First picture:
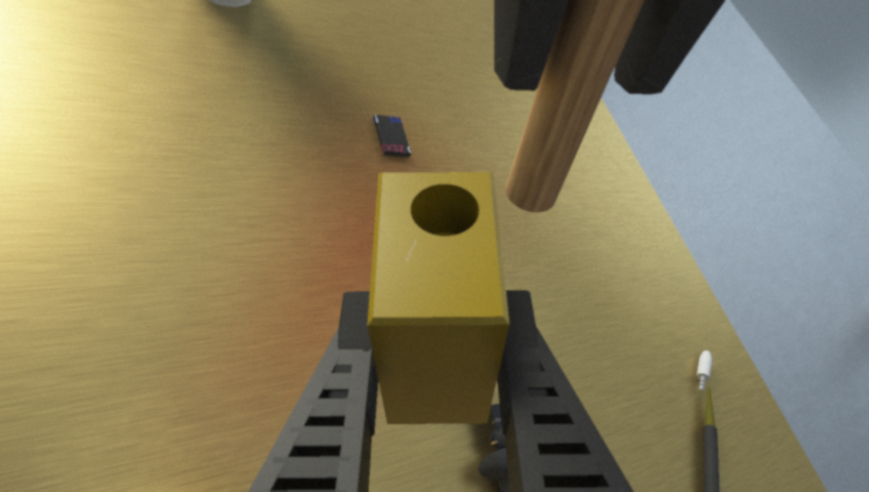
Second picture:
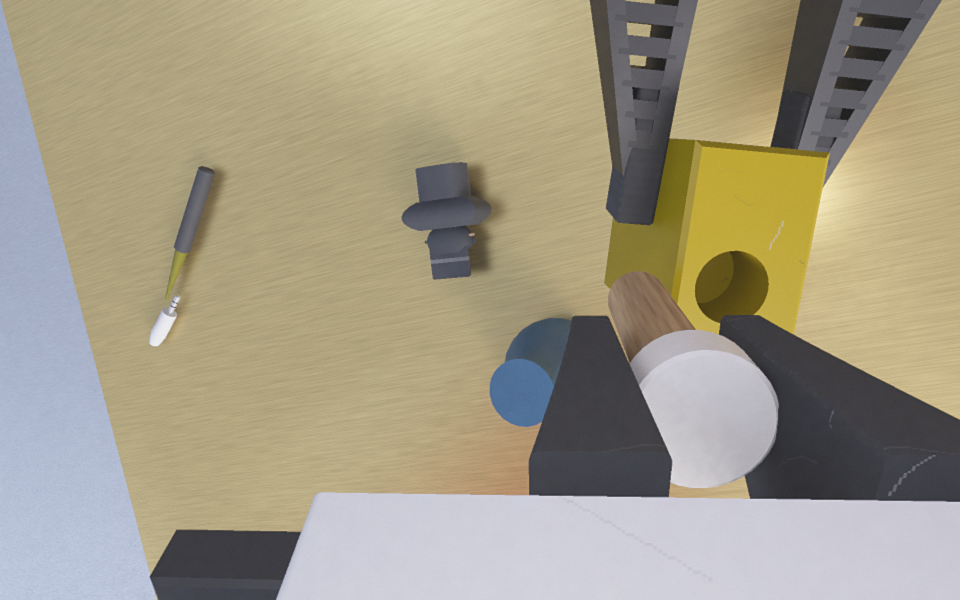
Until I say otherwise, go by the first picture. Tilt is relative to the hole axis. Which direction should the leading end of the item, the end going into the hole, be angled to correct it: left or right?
right
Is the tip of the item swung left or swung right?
It's swung left.
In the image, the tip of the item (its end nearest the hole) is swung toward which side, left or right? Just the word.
left
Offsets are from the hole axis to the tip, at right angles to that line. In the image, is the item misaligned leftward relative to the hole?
No
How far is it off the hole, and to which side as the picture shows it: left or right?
16.7 mm to the right
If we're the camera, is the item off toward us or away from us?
away from us
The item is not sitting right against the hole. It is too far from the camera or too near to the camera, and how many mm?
Too far from the camera, by 6.0 mm.
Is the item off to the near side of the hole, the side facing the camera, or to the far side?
far
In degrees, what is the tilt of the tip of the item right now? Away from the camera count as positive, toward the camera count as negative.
-3°
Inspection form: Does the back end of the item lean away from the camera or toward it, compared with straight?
The back end leans 3° away from the camera.
